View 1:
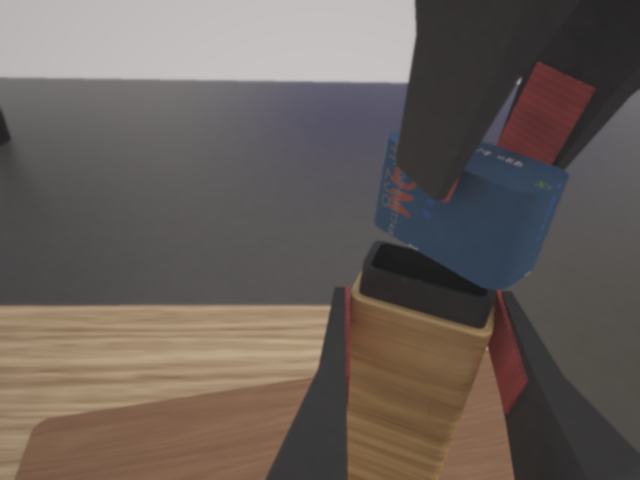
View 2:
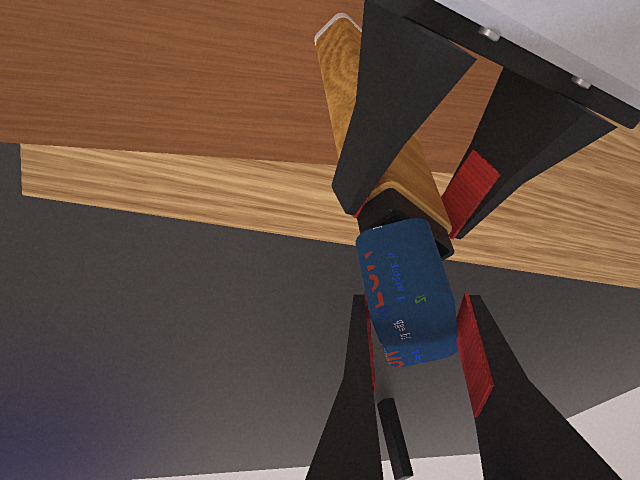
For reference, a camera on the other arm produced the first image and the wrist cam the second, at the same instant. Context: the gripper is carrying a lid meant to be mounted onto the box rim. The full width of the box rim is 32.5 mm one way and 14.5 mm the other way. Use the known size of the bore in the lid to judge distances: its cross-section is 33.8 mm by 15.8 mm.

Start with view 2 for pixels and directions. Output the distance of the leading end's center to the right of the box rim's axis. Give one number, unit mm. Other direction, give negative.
-4.5
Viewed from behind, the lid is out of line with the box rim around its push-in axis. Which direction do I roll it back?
Counterclockwise
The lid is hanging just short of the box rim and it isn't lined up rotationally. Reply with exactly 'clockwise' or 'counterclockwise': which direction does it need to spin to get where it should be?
counterclockwise
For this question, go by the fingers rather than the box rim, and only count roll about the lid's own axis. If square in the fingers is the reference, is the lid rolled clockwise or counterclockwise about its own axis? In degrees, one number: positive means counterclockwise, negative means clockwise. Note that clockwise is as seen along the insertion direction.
15
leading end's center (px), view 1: [449, 242]
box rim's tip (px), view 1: [430, 268]
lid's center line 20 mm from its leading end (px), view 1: [469, 168]
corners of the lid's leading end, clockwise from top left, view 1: [365, 221], [414, 202], [541, 265], [496, 297]
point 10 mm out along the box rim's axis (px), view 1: [438, 234]
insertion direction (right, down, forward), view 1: [-0.08, 0.85, 0.52]
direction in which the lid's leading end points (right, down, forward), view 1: [-0.08, 0.85, 0.52]
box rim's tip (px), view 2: [409, 243]
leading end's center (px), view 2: [399, 263]
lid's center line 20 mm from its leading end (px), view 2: [415, 322]
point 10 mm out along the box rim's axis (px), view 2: [417, 270]
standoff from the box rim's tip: 6.5 mm
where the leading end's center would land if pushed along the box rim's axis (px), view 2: [394, 246]
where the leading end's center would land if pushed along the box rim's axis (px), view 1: [443, 263]
